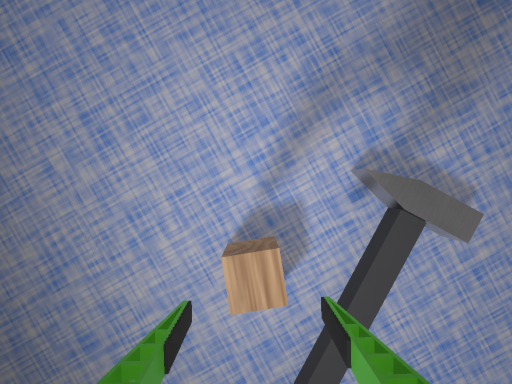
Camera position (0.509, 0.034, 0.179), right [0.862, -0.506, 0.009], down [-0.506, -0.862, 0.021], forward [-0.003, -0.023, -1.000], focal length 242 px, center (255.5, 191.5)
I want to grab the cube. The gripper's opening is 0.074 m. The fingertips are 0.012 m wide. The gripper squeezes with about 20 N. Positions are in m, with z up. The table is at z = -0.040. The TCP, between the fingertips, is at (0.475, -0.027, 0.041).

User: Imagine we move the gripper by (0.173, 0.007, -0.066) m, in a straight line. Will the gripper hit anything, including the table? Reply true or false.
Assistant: true

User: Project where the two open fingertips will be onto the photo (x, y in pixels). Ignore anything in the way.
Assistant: (384, 160) and (471, 158)

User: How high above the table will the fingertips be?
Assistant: 0.015 m
